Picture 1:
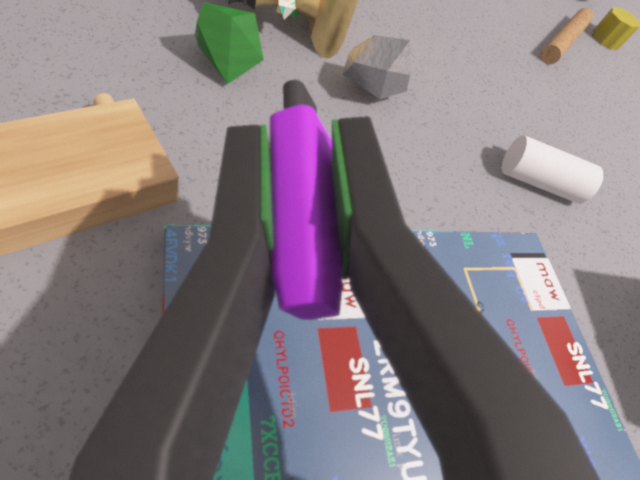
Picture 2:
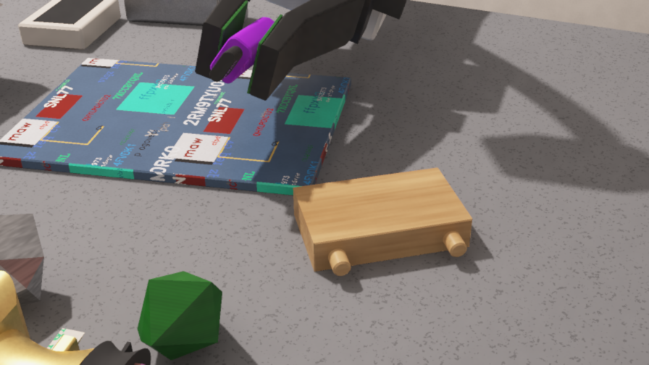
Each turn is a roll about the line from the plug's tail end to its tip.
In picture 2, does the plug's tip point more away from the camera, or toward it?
Toward
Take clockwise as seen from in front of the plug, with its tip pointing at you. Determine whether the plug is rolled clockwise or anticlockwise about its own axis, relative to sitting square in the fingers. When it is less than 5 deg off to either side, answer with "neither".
Clockwise
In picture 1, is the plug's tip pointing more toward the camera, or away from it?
Away
